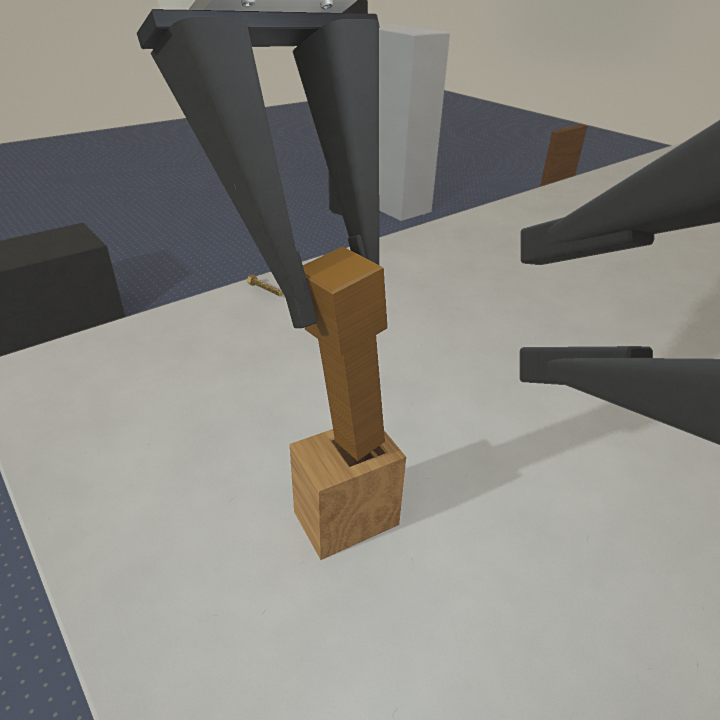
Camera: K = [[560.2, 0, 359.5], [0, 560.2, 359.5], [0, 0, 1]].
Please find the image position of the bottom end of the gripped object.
[359, 441]
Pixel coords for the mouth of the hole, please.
[358, 445]
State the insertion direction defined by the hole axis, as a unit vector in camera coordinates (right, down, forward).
[-0.03, 0.81, 0.59]
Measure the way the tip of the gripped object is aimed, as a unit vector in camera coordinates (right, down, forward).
[0.08, 0.77, 0.64]
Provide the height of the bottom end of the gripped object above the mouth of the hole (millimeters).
3.5 mm
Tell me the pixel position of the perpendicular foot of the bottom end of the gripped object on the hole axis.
[358, 440]
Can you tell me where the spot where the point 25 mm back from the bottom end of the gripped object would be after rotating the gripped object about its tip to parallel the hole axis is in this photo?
[361, 406]
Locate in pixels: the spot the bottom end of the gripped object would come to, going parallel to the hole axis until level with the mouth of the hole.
[359, 446]
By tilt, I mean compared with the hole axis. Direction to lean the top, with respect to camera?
Away from the camera.
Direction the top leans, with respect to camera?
Toward the camera.
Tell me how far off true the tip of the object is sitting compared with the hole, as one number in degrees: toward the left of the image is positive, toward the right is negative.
-6.2°
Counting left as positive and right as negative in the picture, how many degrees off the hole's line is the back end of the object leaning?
6.2°
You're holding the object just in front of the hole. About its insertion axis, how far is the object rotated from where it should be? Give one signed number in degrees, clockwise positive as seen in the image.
-11.3°
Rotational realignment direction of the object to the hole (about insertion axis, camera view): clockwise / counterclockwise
clockwise
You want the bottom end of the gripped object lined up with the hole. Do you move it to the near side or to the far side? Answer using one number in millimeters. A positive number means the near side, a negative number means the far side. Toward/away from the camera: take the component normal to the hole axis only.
-0.8
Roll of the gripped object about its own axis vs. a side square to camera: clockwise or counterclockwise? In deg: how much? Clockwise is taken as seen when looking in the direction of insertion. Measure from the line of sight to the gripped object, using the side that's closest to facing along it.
Counterclockwise, 34.6 degrees
